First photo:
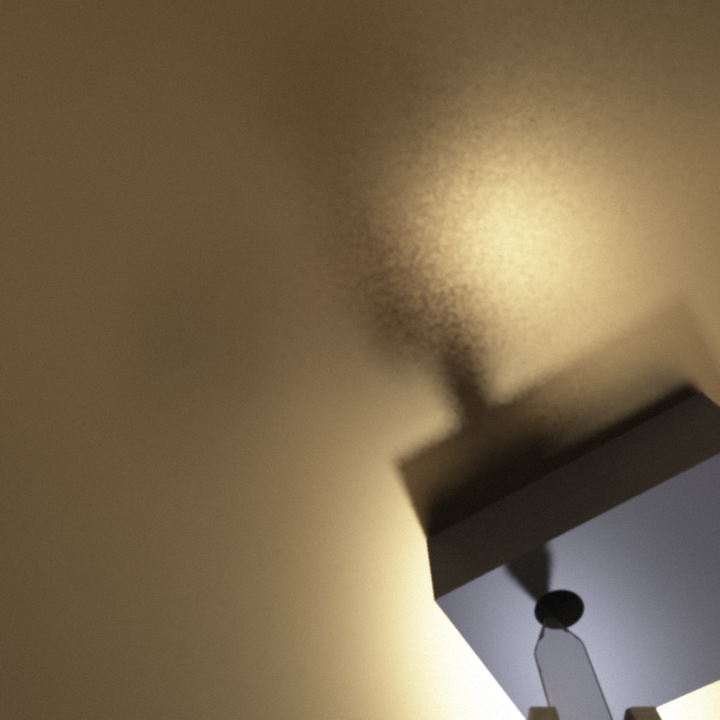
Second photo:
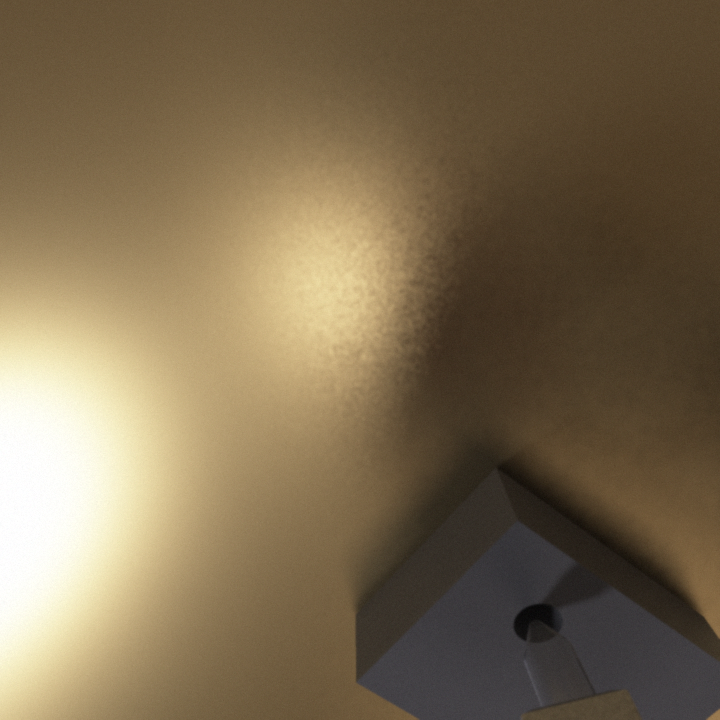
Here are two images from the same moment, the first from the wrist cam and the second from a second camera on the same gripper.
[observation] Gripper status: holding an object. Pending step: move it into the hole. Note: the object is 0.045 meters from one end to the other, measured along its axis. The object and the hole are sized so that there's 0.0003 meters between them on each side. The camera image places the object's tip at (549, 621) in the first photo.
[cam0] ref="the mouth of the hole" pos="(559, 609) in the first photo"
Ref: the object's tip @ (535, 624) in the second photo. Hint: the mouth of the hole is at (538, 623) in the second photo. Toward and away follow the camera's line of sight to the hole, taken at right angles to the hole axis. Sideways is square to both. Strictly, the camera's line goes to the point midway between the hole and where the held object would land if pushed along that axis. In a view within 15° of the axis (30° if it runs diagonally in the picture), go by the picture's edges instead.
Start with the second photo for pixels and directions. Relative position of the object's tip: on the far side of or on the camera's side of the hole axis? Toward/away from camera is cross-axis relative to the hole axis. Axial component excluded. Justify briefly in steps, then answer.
The second photo: leading end at (535, 624), hole at (538, 623)
The first photo: leading end at (549, 621), hole at (559, 609)
Let g be the gap along the axis, d the offset away from the second photo's camera, and s the offset to the right in the second photo
s ≈ -0.7 mm
In the second photo it looks 0.0 mm out along the axis: 0.7 g + 0.72 d = 0.0
In the first photo it looks -2.7 mm across the axis (right is positive): 0.94 d + 0.34 s = -2.7
Solving: g = 2.7 mm, d = -2.6 mm
Answer: camera's side
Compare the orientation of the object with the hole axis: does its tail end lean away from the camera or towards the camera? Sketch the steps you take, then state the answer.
If it were straight, the object would be seen about 44° from end-on
It's seen about 42° from end-on
Its tail end leans 44 - 42 = 2° towards the camera, so its leading end points away from the camera
Answer: towards
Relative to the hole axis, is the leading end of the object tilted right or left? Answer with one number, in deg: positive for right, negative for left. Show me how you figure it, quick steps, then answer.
Leading end at (535, 624)
10 mm back along its center line: (550, 658)
If it were straight, that would be at (548, 660)
The difference has a component of 2.8 px right
At about 5.08 px/mm, that's 2.8 / 5.08 = 0.6 mm
Its tail end leans asin(0.6 / 10) = 3° that way, so its leading end points left
Answer: -3
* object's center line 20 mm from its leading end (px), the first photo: (573, 695)
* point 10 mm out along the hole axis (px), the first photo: (572, 644)
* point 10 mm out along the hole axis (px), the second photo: (551, 658)
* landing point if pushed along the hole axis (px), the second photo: (531, 615)
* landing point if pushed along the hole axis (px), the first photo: (546, 612)
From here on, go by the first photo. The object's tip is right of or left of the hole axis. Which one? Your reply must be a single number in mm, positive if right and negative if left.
-2.8
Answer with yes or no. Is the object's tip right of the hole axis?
no
